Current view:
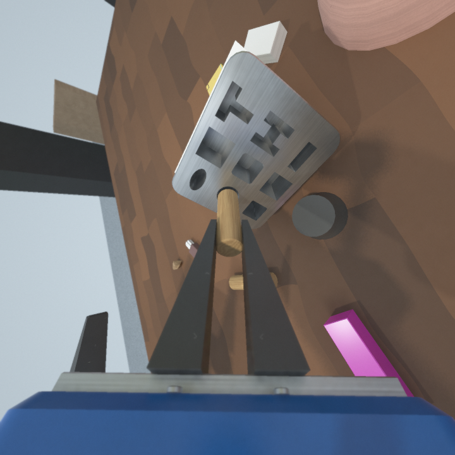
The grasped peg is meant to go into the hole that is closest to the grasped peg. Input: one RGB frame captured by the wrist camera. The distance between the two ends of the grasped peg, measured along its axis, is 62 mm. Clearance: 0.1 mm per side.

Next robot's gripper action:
It's lined up and straight, so slide it straight in.
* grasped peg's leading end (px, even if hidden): (227,197)
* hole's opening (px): (227,196)
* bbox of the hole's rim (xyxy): [217, 187, 237, 204]
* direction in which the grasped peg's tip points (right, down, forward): [-0.02, -0.67, 0.74]
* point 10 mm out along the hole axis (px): (227,202)
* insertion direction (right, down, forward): [0.01, -0.65, 0.76]
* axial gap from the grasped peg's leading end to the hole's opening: 0.0015 m
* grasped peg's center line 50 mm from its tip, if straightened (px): (227,235)
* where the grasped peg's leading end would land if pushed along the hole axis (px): (227,196)
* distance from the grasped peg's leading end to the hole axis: 0.0001 m
